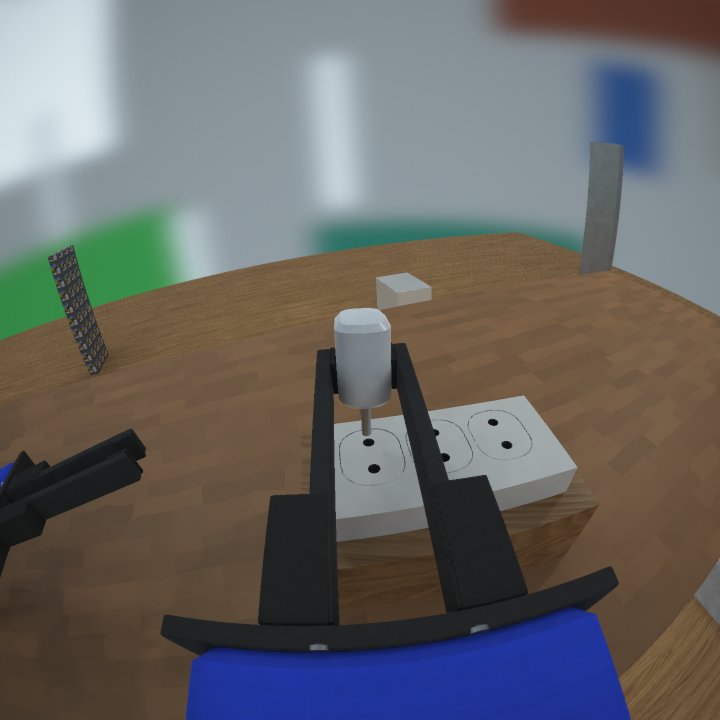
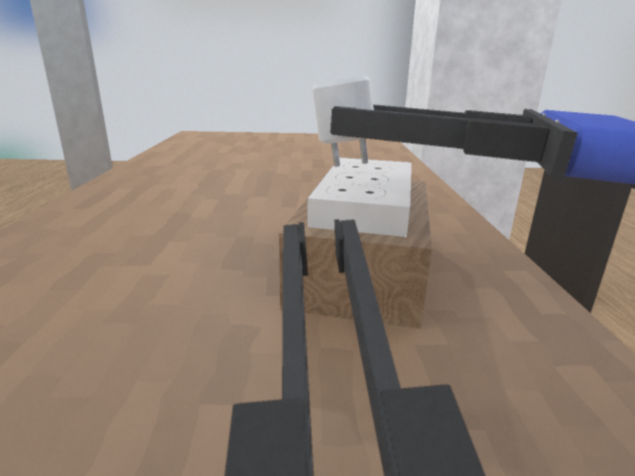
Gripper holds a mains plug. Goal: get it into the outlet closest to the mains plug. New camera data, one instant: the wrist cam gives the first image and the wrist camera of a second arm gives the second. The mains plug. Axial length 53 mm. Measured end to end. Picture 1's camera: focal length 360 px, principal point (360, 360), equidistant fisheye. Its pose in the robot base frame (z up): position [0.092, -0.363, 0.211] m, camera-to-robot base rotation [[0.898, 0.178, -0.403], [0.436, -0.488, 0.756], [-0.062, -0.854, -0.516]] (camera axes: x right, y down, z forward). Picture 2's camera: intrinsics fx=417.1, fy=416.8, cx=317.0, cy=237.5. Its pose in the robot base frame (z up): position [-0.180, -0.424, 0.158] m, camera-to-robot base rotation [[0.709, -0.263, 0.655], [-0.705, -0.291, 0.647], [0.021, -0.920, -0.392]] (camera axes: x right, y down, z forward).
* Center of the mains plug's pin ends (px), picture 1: (365, 424)
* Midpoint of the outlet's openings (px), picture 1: (371, 455)
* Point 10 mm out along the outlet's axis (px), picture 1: (370, 441)
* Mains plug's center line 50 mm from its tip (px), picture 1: (361, 323)
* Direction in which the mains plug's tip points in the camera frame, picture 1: [0.04, 0.94, 0.35]
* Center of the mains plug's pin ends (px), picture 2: (351, 165)
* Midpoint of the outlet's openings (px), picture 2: (355, 191)
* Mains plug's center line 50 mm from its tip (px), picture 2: (341, 85)
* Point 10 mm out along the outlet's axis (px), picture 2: (356, 176)
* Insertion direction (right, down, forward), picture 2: [-0.02, 0.92, 0.39]
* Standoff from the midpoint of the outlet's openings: 18.1 mm
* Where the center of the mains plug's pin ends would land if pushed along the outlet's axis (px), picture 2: (349, 191)
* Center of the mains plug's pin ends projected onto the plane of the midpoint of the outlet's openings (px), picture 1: (367, 450)
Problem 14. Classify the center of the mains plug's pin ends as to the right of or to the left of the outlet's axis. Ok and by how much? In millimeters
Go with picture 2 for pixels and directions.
Left, 4.2 mm
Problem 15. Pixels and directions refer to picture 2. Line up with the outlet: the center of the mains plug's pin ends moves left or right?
Right
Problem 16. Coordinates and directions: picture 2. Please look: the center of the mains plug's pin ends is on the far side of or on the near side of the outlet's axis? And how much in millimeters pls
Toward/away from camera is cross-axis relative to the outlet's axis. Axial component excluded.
Near side, 1.1 mm
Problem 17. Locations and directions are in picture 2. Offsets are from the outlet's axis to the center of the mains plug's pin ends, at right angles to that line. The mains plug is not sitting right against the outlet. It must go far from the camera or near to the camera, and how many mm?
Far from the camera, by 1.1 mm.
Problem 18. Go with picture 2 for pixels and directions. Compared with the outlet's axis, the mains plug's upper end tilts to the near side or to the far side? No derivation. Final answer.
Far side
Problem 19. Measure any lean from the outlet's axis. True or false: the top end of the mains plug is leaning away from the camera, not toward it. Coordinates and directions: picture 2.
True
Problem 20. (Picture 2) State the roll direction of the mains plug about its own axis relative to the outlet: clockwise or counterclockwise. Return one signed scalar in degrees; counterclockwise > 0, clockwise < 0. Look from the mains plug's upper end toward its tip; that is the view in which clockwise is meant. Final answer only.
-4
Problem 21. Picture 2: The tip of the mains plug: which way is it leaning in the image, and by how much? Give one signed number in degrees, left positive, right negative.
-10°
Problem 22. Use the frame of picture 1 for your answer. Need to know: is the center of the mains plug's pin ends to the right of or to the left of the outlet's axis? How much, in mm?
Left, 1.9 mm
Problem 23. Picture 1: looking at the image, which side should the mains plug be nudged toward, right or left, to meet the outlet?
right
